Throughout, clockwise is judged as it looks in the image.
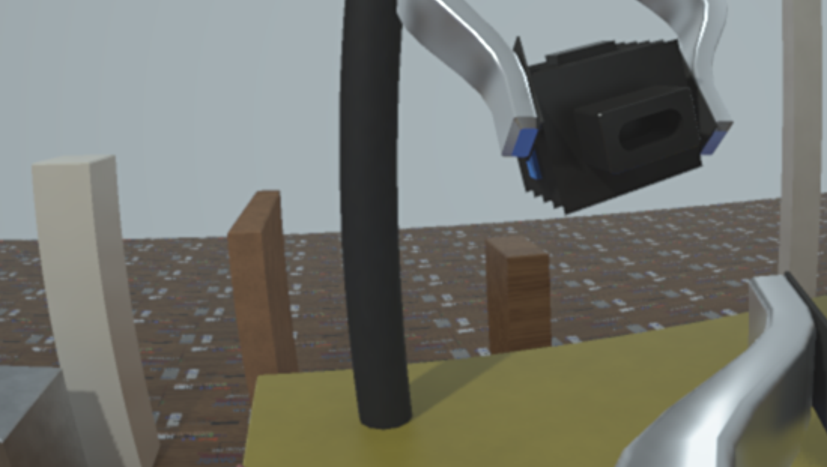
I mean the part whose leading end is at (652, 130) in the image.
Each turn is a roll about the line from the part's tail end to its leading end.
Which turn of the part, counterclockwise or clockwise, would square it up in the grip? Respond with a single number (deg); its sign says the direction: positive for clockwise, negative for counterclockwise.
+16.6
